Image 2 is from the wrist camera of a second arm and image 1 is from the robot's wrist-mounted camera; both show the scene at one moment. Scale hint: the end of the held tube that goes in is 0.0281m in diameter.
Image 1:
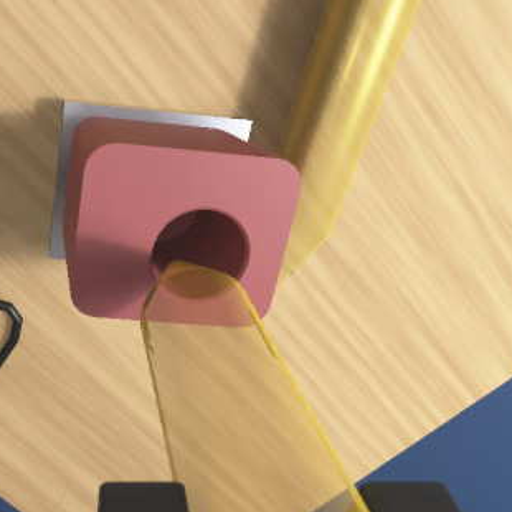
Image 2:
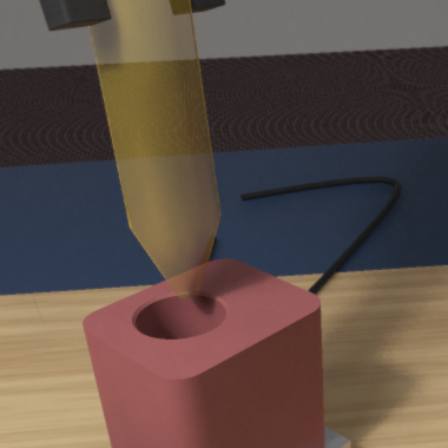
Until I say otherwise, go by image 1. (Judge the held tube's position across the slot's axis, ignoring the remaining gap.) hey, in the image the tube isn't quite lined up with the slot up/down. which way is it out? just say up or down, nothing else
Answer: down
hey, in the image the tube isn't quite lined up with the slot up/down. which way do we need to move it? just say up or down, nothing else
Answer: up
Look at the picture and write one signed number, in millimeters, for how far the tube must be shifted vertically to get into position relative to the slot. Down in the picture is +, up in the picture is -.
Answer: -3.4 mm
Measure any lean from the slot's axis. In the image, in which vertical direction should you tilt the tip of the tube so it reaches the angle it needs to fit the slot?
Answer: Down
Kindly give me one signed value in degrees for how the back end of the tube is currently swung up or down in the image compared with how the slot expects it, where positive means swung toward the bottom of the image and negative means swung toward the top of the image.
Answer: +5.6°
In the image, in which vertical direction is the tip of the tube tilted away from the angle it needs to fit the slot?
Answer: Up
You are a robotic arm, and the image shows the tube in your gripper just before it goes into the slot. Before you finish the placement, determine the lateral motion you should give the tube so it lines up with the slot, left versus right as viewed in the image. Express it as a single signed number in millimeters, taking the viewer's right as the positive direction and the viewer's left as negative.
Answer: +7.1 mm
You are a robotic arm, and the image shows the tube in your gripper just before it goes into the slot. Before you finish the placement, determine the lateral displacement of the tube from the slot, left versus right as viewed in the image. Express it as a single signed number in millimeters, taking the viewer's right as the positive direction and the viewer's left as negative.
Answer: -7.1 mm
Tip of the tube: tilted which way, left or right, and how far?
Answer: 2.6° to the right
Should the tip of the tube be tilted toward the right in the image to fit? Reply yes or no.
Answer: no
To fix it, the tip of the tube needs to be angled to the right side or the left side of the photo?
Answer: It needs to be angled to the left side.
